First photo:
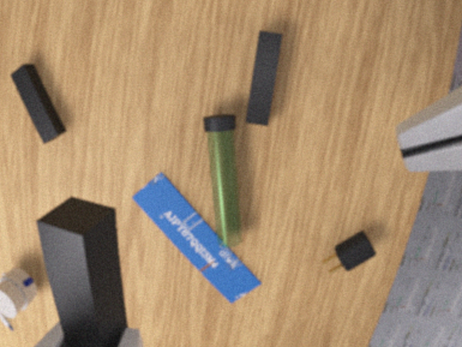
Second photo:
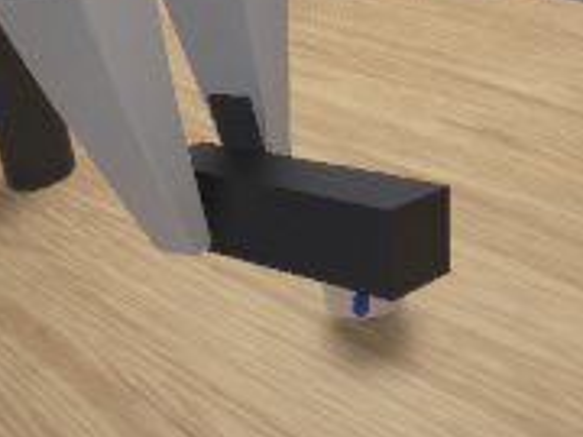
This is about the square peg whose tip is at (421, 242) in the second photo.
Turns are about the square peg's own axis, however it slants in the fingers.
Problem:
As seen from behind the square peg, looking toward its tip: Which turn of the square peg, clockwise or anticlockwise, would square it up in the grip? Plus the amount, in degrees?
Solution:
clockwise, 13.7 deg
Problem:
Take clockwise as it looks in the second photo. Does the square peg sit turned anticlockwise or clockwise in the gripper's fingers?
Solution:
clockwise
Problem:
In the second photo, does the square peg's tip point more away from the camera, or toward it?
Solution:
toward
